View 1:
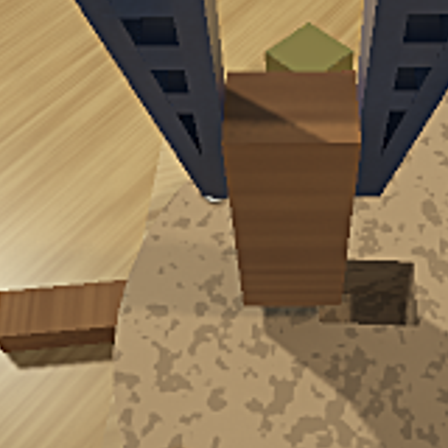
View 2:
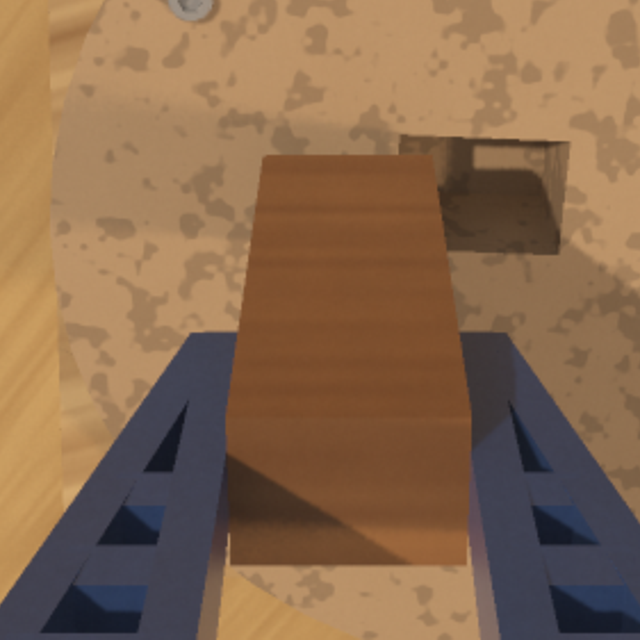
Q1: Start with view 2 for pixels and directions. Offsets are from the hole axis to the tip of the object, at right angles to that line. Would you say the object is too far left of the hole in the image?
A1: Yes
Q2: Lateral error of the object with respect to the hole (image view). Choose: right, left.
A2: Left
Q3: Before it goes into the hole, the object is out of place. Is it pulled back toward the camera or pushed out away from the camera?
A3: Pulled back
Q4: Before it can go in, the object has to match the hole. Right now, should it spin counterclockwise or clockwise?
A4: clockwise
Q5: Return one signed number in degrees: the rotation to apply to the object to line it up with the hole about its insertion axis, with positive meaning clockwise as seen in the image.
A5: 3
